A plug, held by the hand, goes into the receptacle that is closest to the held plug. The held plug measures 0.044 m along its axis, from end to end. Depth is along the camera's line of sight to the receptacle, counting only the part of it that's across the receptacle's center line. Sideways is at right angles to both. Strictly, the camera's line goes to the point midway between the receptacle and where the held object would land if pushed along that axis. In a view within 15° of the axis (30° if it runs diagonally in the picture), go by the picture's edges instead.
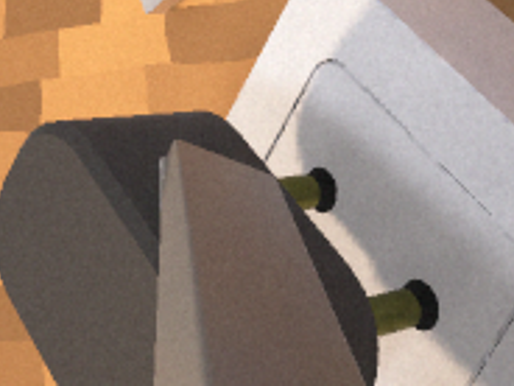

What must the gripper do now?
It's lined up and straight, so guide it straight in.
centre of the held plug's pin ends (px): [356, 246]
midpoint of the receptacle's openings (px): [367, 244]
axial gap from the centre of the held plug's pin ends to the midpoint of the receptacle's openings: 1.8 mm
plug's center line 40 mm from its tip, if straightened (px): [113, 297]
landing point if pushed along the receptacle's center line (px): [365, 244]
